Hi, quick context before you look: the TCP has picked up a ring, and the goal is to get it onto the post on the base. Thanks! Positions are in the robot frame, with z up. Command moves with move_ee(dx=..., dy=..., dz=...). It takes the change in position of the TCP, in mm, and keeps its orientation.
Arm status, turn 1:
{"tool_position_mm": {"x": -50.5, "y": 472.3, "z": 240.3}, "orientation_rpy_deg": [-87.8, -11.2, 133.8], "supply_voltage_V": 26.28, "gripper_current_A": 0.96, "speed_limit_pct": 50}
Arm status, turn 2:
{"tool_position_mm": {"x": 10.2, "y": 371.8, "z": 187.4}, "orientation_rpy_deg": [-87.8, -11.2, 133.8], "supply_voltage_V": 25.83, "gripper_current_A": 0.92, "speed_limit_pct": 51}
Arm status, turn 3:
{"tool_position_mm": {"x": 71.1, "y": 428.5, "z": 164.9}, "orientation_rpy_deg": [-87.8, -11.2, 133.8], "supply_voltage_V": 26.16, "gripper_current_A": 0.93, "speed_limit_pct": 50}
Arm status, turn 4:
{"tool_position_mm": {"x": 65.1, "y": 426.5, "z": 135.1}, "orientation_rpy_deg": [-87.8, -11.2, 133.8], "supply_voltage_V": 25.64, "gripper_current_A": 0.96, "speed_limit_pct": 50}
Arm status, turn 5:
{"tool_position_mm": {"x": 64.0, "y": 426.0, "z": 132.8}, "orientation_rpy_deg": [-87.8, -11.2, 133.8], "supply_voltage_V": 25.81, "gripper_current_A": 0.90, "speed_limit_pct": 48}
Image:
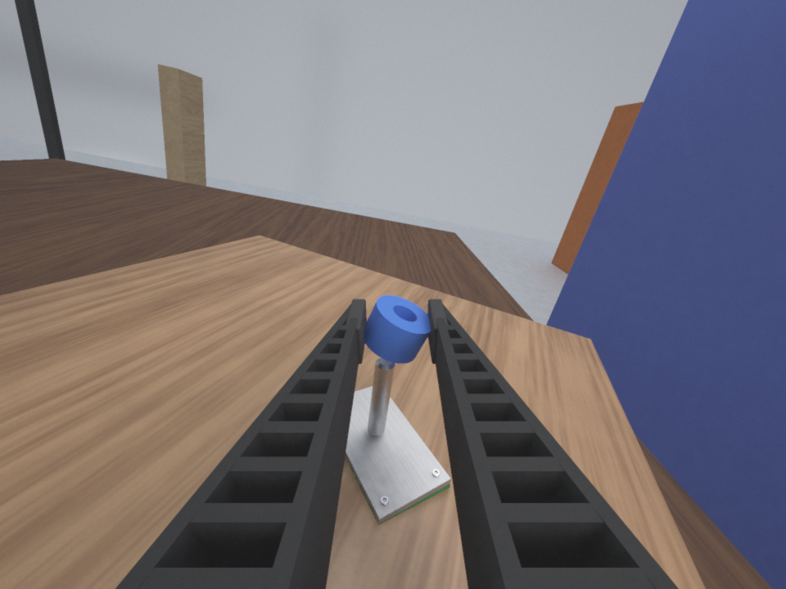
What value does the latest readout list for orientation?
[-87.8, -11.2, 133.8]
